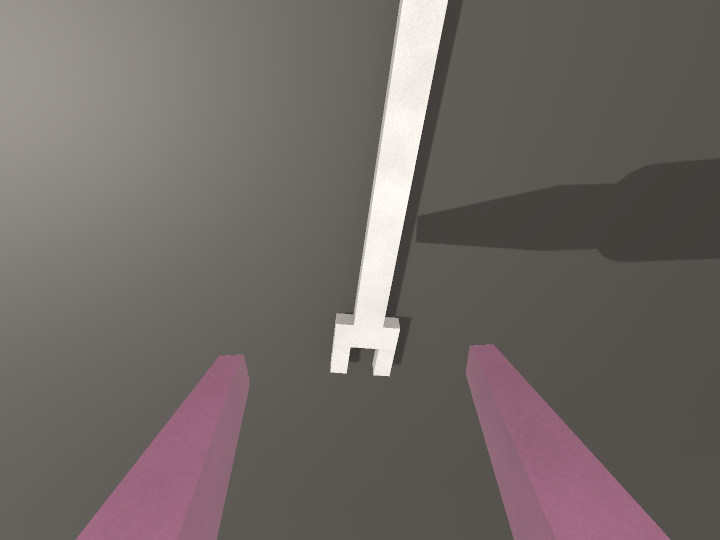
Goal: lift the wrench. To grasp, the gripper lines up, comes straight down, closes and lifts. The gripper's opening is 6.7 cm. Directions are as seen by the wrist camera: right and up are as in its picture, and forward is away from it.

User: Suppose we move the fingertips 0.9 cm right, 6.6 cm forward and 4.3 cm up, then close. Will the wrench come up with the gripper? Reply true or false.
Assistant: true

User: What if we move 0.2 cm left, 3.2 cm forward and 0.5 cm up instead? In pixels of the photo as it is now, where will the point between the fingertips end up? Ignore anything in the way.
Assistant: [353, 329]

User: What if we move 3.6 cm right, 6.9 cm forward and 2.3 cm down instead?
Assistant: [435, 379]

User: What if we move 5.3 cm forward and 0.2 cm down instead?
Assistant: [358, 339]

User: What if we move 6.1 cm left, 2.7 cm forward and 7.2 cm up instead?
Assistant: [191, 149]

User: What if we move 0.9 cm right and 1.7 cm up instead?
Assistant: [386, 305]

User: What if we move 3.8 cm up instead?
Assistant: [357, 237]
